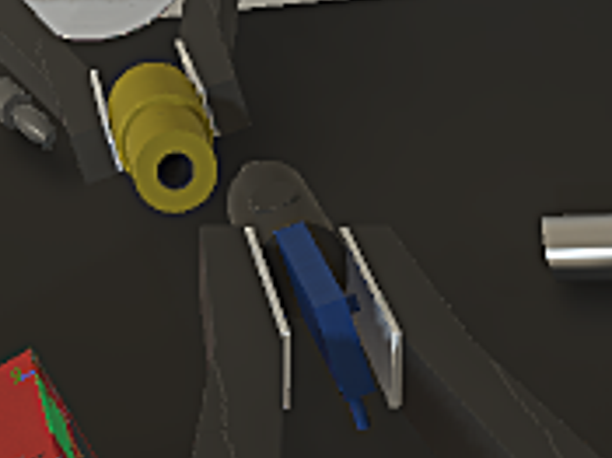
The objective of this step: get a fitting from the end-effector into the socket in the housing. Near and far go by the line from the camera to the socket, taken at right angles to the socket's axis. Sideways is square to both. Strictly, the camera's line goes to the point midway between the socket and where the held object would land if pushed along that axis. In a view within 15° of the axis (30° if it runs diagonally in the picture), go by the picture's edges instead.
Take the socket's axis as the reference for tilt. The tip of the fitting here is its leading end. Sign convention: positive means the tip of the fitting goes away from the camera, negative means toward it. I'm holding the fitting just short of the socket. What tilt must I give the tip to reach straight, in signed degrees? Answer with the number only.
-4
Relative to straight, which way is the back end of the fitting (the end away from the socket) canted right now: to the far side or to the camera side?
Camera side
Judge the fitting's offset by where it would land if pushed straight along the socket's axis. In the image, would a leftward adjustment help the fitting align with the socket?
Yes
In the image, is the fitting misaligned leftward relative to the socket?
No
